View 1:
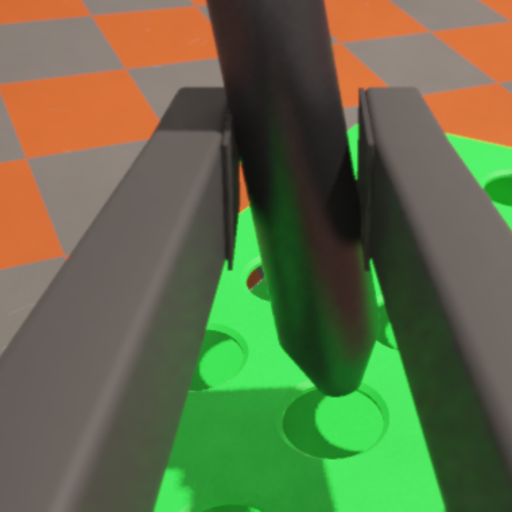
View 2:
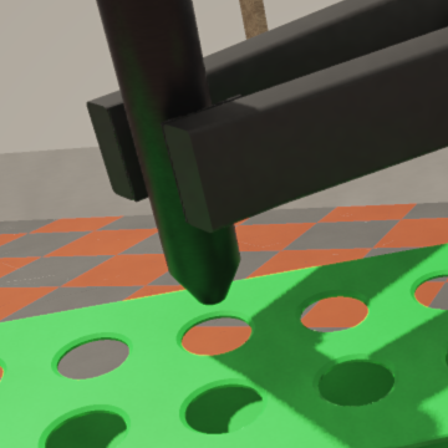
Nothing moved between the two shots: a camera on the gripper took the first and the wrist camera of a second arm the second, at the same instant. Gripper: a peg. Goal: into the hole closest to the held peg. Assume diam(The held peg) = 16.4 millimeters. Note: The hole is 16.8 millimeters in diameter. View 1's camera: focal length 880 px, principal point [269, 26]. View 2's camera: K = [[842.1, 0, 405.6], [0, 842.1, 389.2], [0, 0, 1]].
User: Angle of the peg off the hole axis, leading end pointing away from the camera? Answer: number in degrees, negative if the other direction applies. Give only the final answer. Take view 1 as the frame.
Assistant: -3
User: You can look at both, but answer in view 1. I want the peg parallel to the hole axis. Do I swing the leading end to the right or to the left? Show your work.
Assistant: Leading end at [339, 381]
50 mm back along its center line: [282, 89]
If it were straight, that would be at [326, 91]
The difference has a component of 44.1 px to the left
At about 7.01 px/mm, that's 44.1 / 7.01 = 6.3 mm
Its back end leans asin(6.3 / 50) = 7° that way, so its leading end points to the right
Final answer: Left
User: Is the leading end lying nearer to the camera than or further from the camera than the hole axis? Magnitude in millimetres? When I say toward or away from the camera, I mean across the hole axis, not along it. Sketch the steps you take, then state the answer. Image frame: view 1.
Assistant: View 1: leading end at [339, 381], hole at [332, 415]
View 2: leading end at [211, 295], hole at [215, 332]
Let g be the gap along the axis, d the offset away from view 1's camera, and s the offset to the right in view 1
s ≈ 1.4 mm
In view 1 it looks 4.9 mm out along the axis: 0.74 g + 0.68 d = 4.9
In view 2 it looks 8.5 mm out along the axis: 0.84 g - 0.26 d + 0.47 s = 8.5
Solving: g = 8.7 mm, d = -2.2 mm
Final answer: 2.2 mm nearer
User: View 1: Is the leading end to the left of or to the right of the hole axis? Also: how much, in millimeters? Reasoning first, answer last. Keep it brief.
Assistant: Leading end at [339, 381], hole at [332, 415]
Gap along the axis ≈ 8.7 mm
Pushed straight in, it lands at [341, 425]
Its miss has a component of 8.7 px to the right
Scale that way ≈ 6.13 px/mm
Offset = 8.7 / 6.13 = 1.4 mm
Final answer: 1.4 mm right
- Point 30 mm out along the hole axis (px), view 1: [324, 258]
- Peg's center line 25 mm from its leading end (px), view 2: [191, 204]
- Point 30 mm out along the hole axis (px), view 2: [186, 218]
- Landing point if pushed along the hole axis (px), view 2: [219, 326]
